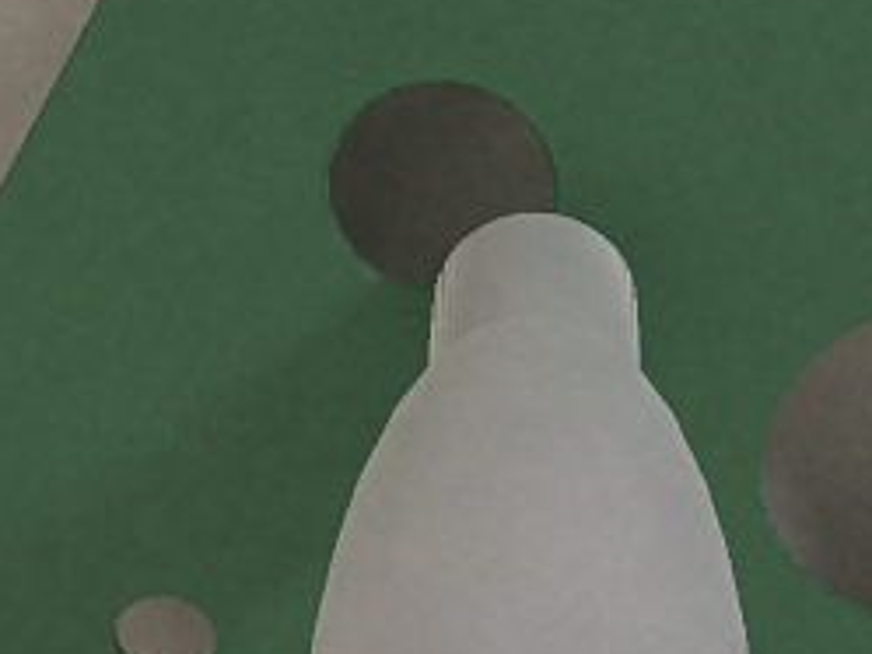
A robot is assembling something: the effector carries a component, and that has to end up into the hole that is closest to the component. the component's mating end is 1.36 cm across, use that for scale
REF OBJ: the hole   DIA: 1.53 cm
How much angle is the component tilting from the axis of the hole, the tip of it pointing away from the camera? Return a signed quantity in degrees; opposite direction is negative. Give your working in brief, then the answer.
Tip at (535, 303)
30 mm back along its center line: (531, 514)
If it were straight, that would be at (531, 514)
The difference has a component of 0.0 px nearer to the camera
At about 15.5 px/mm, that's 0.0 / 15.5 = 0.0 mm
Its tail end leans asin(0.0 / 30) = 0° that way
So: 0
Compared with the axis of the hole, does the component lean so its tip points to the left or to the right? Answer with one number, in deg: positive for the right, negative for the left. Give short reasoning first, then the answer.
Tip at (535, 303)
30 mm back along its center line: (531, 514)
If it were straight, that would be at (531, 514)
The difference has a component of 0.0 px to the left
At about 17.61 px/mm, that's 0.0 / 17.61 = 0.0 mm
Its tail end leans asin(0.0 / 30) = 0° that way
So: 0
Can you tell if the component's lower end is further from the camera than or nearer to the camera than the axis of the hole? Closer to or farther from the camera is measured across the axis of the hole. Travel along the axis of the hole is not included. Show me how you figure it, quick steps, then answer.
Tip at (535, 303), hole at (439, 193)
Gap along the axis ≈ 4.3 mm
Pushed straight in, it lands at (535, 278)
Its miss has a component of 79.1 px further from the camera
Scale that way ≈ 13.59 px/mm
Offset = 79.1 / 13.59 = 5.8 mm
So: further
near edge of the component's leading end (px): (541, 213)
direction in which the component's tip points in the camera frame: [0.04, -0.44, 0.90]
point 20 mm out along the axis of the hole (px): (426, 312)
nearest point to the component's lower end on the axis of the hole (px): (437, 216)
